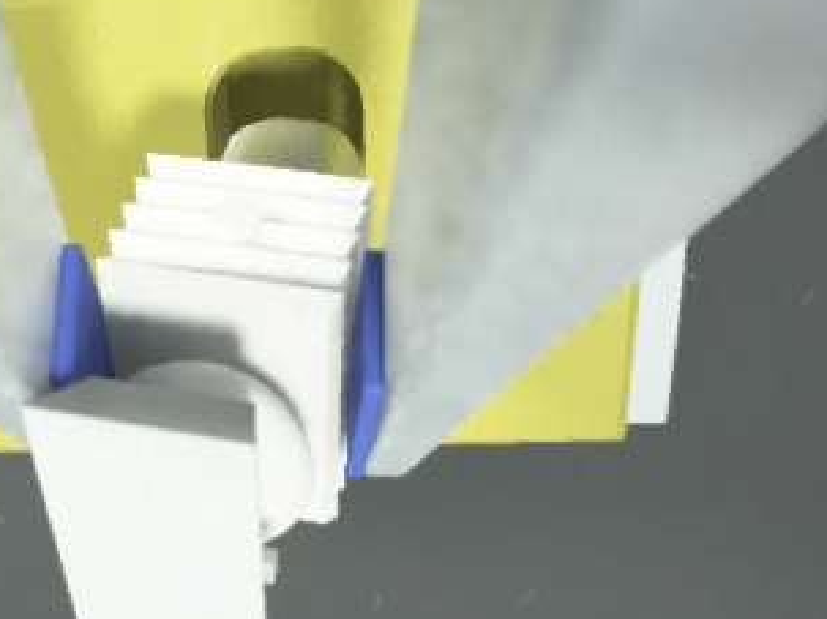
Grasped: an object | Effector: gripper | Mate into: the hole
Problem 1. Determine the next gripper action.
Swing the object's back end 8° right and 16° towards the camera, pivoting on its tip. Turn it 5° counterclockwise, as seen from its back end. Move the object 2 mm left. Then guide it straight in.
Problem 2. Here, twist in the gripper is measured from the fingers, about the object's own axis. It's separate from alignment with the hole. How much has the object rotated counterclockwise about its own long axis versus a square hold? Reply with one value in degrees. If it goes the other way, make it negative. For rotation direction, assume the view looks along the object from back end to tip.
1
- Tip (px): (300, 179)
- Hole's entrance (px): (289, 146)
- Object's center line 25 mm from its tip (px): (256, 308)
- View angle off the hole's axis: 21°
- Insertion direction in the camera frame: [0.08, -0.54, 0.84]
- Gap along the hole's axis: 11 mm
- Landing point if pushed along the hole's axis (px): (303, 149)
